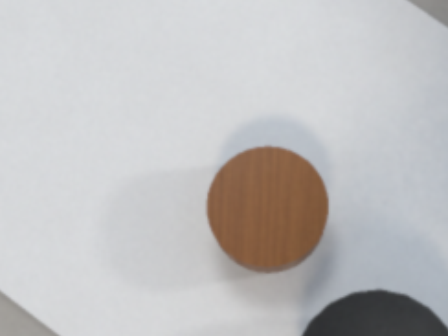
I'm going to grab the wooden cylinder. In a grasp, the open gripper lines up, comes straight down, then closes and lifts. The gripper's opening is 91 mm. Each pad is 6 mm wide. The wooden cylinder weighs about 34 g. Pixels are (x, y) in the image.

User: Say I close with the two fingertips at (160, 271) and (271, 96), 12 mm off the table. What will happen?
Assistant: A finger catches its edge, and pushes it aside.
